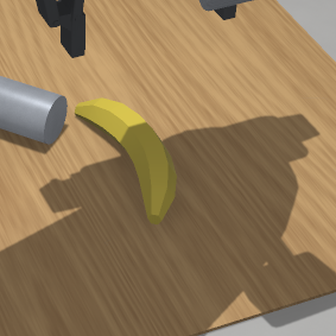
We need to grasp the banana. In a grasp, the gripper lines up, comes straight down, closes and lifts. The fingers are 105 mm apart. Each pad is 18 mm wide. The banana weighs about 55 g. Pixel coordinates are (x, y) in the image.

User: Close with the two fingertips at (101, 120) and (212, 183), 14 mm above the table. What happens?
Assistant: A finger hits the banana on the way in.
